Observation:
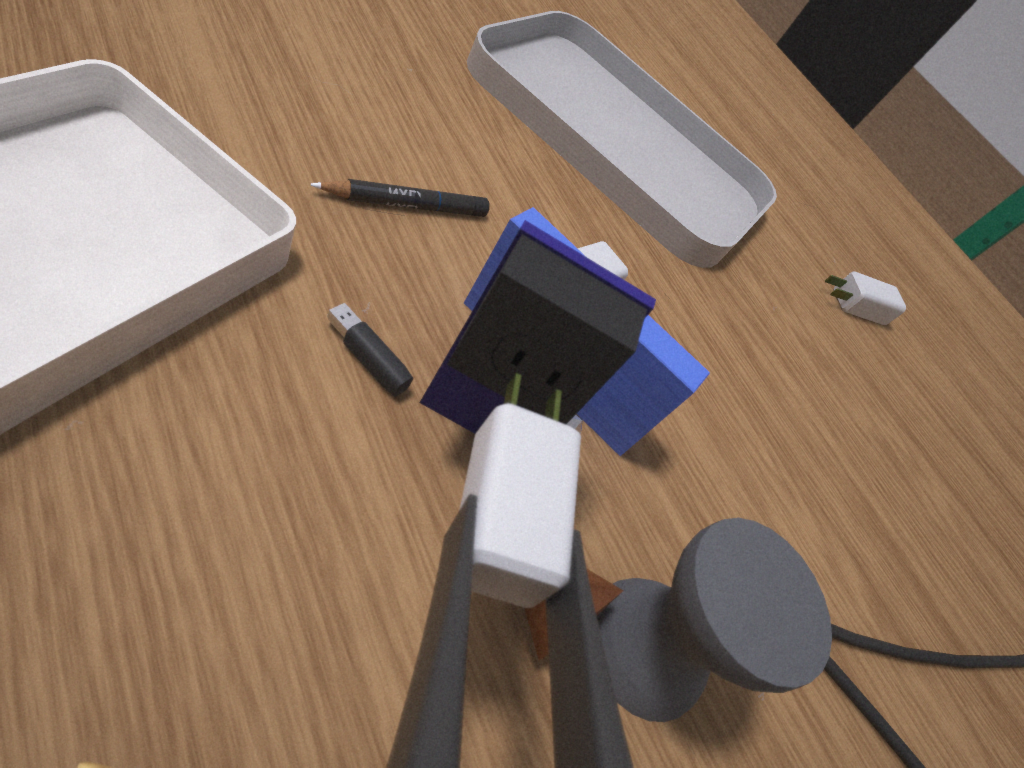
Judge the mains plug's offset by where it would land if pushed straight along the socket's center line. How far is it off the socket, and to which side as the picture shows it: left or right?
1.7 mm to the right

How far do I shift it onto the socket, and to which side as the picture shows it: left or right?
1.7 mm to the left

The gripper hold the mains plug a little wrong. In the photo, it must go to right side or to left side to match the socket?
Left side

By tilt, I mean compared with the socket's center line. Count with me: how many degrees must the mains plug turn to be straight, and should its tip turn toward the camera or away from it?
2 degrees, away from the camera.

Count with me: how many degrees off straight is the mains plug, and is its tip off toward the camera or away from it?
2 degrees, toward the camera.

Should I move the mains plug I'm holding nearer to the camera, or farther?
I should move it farther.

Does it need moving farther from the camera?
Yes.

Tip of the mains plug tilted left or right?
Left
